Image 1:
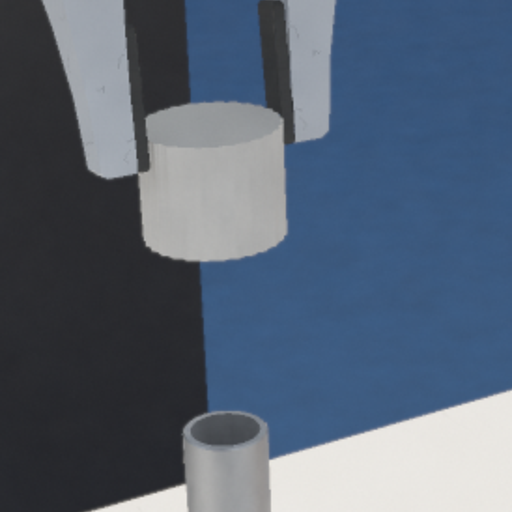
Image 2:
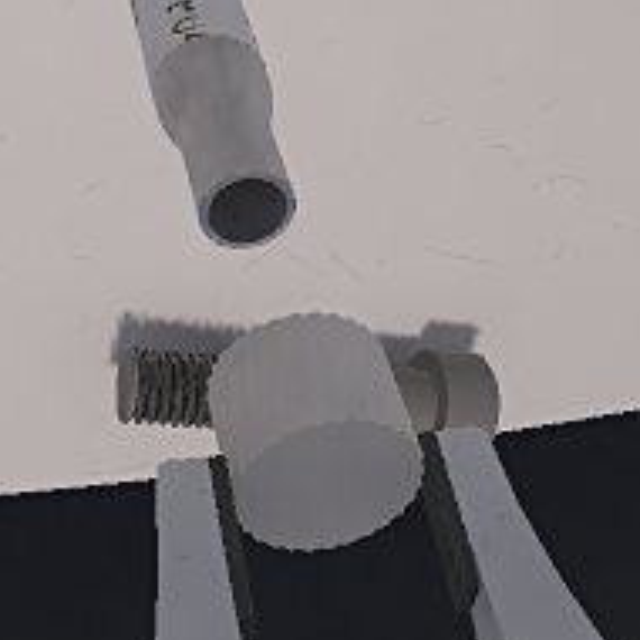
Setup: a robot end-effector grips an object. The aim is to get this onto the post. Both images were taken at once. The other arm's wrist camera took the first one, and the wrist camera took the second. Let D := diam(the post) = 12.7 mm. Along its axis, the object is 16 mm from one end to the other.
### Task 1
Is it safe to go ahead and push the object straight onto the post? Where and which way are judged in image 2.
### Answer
Yes. It's lined up and straight, so guide it straight on.
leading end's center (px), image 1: [215, 234]
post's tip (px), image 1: [225, 429]
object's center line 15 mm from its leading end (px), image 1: [209, 131]
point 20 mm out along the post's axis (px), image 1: [218, 305]
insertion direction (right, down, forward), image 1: [0.06, 0.89, 0.46]
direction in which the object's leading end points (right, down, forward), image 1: [0.06, 0.89, 0.46]
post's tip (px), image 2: [247, 211]
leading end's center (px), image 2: [296, 380]
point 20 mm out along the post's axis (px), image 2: [278, 314]
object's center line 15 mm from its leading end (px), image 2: [327, 481]
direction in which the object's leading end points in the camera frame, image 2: [-0.16, -0.55, 0.82]
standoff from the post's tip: 3.08 cm
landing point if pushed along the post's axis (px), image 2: [246, 212]
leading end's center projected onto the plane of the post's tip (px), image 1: [225, 428]
